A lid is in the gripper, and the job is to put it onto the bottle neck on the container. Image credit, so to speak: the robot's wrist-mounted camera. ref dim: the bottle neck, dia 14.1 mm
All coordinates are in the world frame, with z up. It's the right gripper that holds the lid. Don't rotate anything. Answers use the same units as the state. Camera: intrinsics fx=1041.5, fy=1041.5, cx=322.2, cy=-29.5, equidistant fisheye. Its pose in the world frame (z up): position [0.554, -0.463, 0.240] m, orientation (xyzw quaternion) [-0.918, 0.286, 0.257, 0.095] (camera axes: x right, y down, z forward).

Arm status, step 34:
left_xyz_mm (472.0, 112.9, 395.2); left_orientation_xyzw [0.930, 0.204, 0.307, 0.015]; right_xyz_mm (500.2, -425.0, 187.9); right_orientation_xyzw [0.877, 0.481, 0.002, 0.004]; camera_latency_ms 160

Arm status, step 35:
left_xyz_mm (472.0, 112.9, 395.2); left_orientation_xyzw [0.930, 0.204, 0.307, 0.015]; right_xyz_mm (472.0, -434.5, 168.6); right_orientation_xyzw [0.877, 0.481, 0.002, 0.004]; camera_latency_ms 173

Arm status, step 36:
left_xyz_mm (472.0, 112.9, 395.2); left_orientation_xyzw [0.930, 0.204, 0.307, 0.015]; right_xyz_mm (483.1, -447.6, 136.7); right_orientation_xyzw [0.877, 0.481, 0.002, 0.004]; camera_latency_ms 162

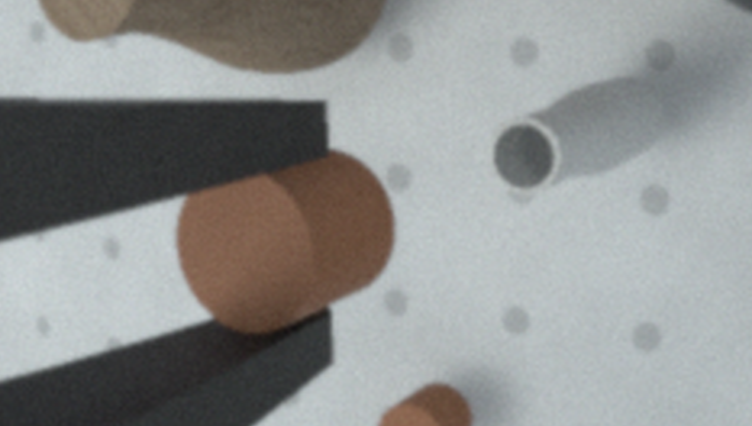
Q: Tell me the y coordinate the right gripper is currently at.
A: -447.6

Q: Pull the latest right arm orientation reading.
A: [0.877, 0.481, 0.002, 0.004]
